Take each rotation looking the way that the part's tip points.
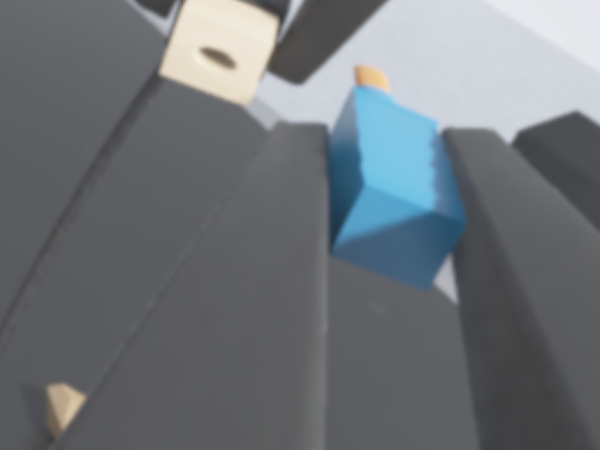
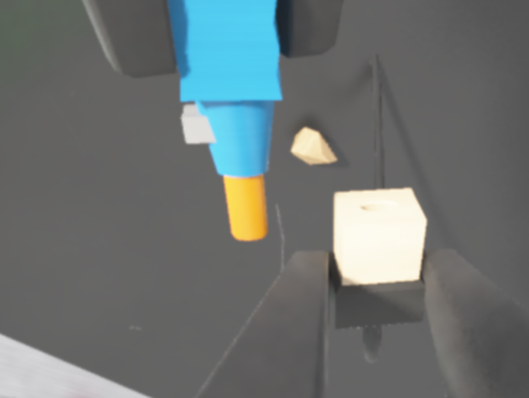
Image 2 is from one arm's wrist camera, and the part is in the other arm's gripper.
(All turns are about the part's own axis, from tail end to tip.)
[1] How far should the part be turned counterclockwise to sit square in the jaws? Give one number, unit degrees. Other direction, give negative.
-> 22
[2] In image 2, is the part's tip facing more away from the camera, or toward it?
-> Away
